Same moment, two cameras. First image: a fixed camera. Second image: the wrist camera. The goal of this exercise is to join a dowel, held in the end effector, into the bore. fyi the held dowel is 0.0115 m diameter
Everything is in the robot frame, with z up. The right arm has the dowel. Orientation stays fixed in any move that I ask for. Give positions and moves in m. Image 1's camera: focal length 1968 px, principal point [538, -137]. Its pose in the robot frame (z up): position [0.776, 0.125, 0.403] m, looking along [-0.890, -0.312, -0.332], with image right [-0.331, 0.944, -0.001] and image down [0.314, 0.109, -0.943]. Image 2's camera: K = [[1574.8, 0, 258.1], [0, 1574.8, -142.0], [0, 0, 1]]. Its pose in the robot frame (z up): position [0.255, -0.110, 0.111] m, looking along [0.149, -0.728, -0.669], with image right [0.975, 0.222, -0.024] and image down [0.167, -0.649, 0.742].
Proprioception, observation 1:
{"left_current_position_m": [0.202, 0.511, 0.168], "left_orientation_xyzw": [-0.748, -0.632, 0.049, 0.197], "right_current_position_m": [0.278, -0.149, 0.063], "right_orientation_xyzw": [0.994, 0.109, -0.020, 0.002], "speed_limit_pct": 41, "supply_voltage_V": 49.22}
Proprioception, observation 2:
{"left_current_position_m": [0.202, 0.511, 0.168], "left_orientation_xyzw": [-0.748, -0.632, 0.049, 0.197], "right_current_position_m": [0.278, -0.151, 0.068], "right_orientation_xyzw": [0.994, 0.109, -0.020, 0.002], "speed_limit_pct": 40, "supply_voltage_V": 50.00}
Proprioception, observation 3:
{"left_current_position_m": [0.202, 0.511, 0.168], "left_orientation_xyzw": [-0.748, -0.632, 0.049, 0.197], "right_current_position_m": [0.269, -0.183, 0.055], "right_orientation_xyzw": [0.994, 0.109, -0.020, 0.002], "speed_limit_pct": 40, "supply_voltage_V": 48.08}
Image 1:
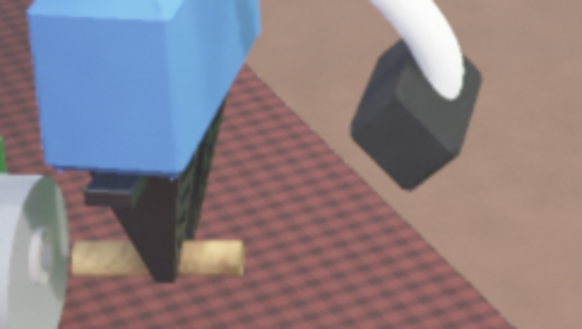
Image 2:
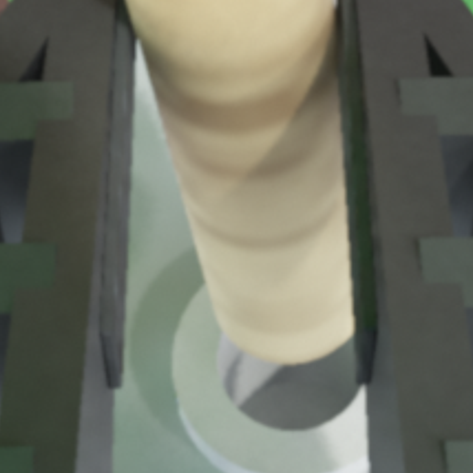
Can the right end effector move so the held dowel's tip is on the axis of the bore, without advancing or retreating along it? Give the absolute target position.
[0.269, -0.183, 0.056]
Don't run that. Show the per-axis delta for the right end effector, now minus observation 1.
[-0.009, -0.034, -0.008]
